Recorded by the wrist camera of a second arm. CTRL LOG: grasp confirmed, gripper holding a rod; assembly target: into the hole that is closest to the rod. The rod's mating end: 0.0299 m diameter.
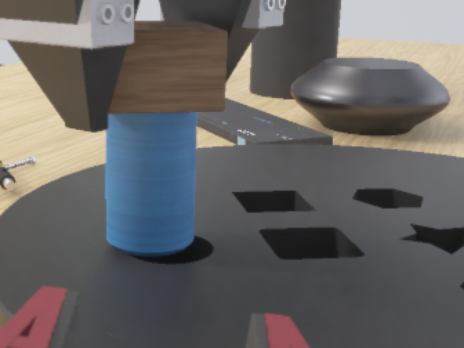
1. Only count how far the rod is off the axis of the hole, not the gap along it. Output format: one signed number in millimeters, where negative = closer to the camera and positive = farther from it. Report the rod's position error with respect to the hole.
2.5
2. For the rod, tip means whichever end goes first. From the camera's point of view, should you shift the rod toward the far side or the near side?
The near side
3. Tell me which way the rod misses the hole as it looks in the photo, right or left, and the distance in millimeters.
Left, 6.5 millimeters
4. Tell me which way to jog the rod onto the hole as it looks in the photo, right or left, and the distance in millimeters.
Right, 6.5 millimeters
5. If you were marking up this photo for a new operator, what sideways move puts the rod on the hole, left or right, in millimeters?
Right, 6.5 mm
